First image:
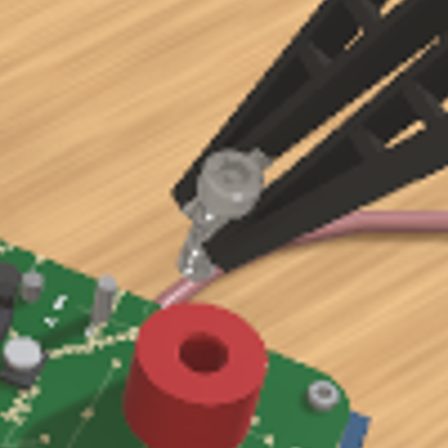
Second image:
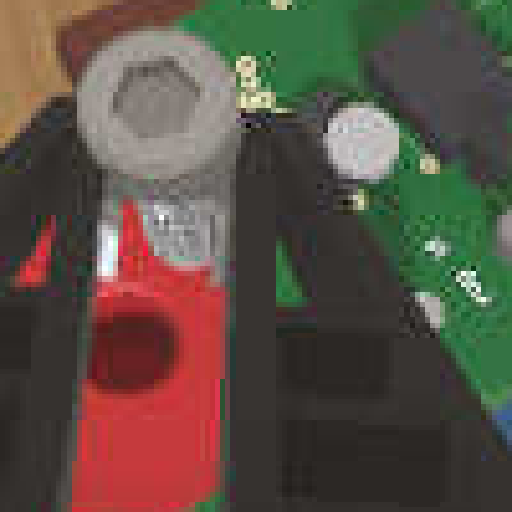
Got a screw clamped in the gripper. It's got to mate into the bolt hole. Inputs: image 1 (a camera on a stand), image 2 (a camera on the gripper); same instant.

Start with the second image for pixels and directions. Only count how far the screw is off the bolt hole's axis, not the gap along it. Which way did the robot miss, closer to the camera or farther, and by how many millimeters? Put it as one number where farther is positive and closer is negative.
+3 mm
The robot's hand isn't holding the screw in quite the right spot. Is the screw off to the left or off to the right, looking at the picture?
It's off to the right.
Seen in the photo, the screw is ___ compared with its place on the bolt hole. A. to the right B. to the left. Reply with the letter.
A
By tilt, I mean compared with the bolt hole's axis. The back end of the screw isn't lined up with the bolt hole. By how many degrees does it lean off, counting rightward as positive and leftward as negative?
-7°
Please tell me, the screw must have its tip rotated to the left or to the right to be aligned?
To the left.
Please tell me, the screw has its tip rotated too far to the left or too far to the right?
Too far to the right.
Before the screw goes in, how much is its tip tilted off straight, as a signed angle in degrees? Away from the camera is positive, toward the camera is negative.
+2°
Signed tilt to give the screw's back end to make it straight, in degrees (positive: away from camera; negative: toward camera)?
+2°
